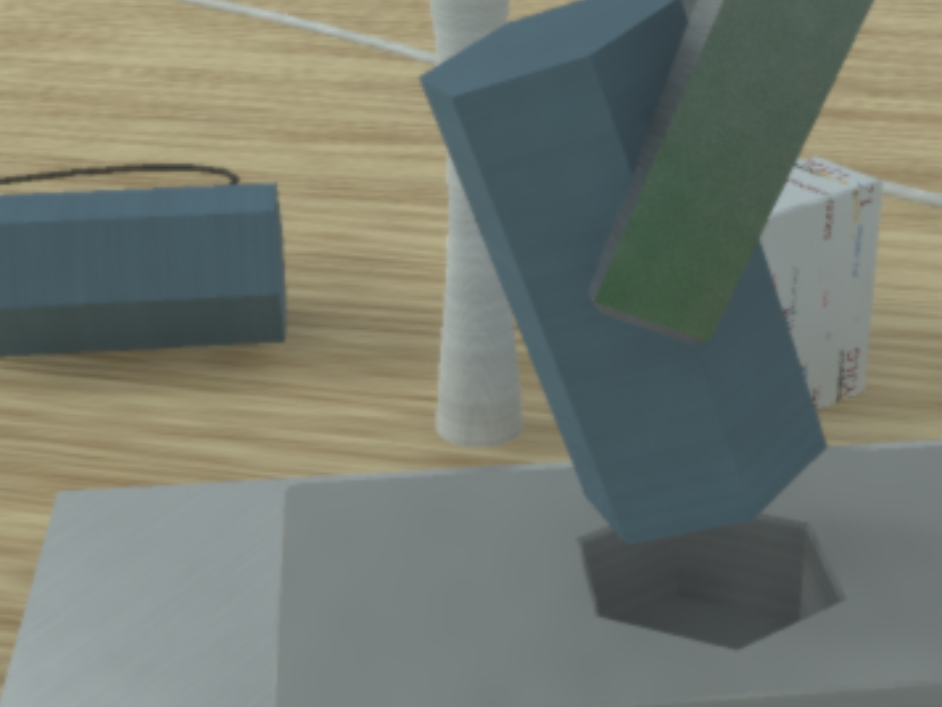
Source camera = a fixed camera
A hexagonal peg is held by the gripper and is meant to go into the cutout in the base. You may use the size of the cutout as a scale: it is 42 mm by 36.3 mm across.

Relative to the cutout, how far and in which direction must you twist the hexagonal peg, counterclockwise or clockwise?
Twist it 12° clockwise.
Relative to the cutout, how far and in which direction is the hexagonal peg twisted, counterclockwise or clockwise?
It's twisted 12° counterclockwise.
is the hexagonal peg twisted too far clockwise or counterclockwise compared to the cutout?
counterclockwise
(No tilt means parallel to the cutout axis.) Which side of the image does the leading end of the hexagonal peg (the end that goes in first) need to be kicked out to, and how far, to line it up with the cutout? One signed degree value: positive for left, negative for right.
20°
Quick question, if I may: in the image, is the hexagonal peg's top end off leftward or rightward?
It is off 20° leftward.
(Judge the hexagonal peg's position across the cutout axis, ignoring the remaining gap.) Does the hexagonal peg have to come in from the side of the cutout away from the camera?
Yes
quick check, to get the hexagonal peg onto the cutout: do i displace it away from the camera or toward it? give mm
toward the camera, 5 mm
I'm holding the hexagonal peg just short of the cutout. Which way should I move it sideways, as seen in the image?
Right.
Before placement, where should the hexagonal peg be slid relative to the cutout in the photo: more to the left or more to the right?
It should be slid more to the right.
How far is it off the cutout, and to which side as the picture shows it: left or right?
1 mm to the left
